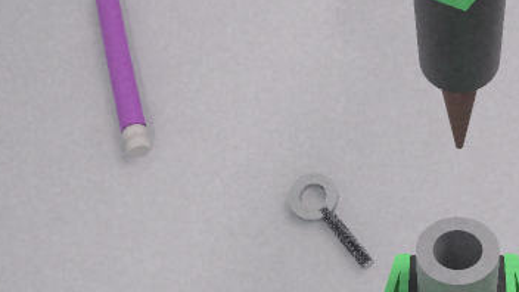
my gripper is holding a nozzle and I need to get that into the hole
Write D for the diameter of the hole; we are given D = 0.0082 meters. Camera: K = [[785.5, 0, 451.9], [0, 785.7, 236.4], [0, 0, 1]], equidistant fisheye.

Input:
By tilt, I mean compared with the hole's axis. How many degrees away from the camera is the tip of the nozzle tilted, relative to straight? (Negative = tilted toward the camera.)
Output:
21.2°

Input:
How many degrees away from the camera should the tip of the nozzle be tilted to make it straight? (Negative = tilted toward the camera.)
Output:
-21.2°

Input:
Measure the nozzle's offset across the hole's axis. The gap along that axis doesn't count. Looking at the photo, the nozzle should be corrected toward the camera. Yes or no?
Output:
Yes

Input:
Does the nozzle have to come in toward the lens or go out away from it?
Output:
in
